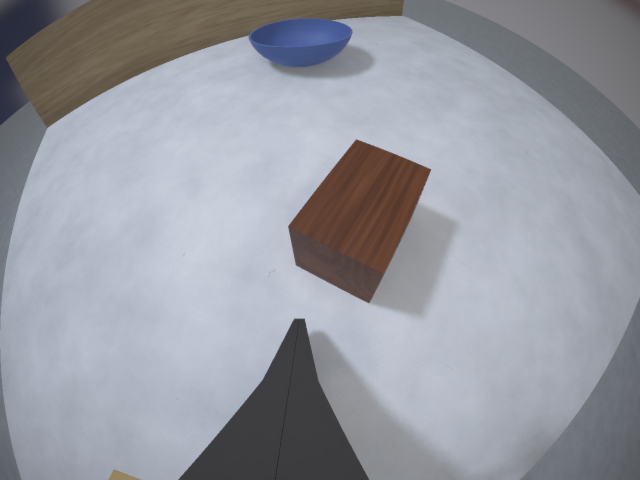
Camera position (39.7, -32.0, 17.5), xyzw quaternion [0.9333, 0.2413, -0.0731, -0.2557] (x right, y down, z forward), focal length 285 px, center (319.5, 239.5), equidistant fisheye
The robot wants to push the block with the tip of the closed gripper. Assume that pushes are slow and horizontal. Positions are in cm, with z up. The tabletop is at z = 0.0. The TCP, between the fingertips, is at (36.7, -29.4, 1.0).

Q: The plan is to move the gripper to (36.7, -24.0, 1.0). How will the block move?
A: It slides along with almost no turn.

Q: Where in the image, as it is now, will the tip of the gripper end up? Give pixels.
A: (343, 258)

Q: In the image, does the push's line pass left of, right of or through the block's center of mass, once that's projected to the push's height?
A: Through it
